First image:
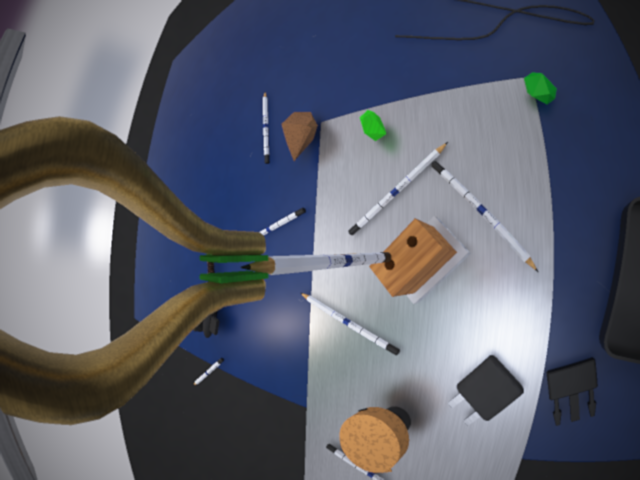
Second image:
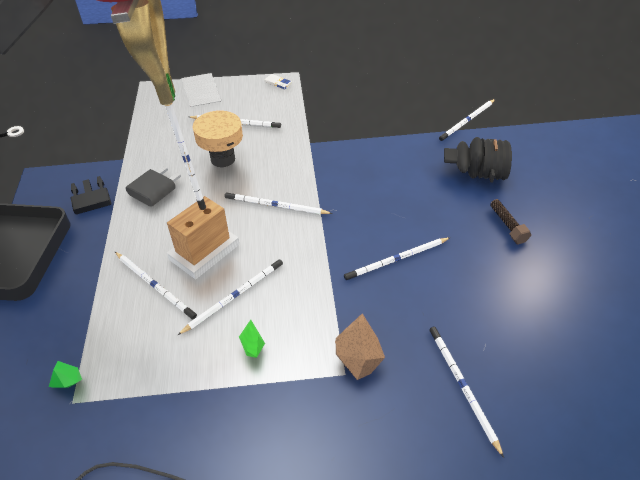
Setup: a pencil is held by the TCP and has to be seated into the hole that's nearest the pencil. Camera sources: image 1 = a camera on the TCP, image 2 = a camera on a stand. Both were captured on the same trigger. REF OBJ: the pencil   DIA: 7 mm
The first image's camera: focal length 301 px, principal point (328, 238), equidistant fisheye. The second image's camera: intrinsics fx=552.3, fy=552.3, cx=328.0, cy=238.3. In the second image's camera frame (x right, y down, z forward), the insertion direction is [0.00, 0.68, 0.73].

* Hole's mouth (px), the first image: (389, 264)
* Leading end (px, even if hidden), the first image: (387, 256)
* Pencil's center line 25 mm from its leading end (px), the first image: (373, 258)
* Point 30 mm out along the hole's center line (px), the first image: (369, 263)
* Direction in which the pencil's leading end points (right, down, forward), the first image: [0.53, 0.03, 0.85]
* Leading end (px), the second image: (203, 208)
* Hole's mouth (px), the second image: (207, 211)
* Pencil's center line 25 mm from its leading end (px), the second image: (196, 188)
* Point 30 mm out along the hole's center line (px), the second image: (202, 189)
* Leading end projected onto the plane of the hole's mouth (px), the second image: (204, 214)
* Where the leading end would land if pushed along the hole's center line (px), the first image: (392, 257)
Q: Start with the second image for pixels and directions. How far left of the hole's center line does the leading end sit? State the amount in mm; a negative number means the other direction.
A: 3
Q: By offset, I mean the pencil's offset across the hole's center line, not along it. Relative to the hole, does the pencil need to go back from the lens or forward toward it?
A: Back from the lens, 5 mm.
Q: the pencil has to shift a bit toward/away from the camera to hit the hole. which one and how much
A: away, 5 mm
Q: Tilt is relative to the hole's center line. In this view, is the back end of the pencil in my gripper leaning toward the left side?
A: Yes
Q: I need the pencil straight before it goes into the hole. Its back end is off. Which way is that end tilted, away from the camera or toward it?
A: Away from the camera.
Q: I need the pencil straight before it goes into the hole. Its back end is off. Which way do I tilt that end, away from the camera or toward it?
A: Toward the camera.
